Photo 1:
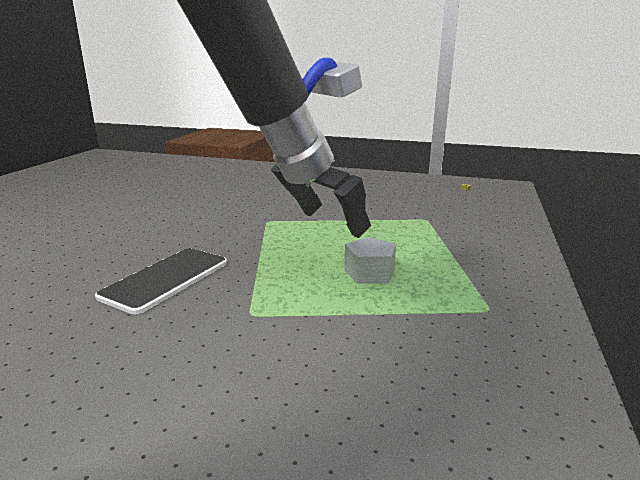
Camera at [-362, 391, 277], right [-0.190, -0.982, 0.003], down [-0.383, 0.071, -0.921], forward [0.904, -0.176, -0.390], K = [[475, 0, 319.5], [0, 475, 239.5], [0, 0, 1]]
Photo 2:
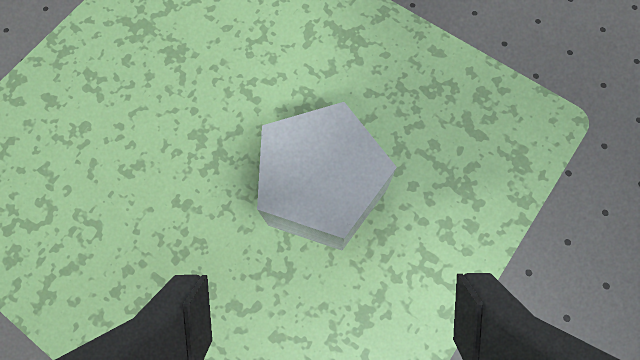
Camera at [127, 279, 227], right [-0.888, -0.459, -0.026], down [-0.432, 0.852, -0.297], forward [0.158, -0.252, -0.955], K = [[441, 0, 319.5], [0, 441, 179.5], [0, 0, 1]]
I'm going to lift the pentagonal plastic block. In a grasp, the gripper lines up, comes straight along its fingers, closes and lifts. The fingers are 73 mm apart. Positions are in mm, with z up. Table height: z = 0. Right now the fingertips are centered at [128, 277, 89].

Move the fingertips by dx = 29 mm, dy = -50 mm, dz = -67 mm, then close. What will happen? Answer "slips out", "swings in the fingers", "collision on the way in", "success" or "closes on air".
success

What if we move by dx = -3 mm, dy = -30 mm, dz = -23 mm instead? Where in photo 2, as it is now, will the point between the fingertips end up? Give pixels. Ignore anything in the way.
[375, 236]

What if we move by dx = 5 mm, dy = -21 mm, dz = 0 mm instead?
[348, 237]
